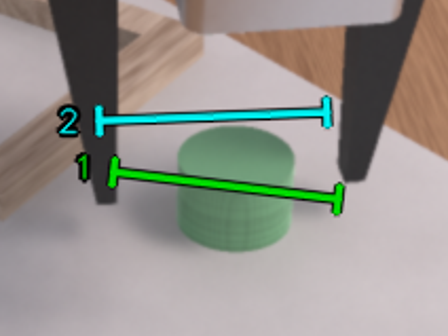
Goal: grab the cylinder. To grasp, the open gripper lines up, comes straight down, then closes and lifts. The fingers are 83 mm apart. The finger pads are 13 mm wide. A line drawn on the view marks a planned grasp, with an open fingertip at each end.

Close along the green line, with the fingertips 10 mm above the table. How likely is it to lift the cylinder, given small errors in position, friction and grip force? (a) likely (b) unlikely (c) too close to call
a
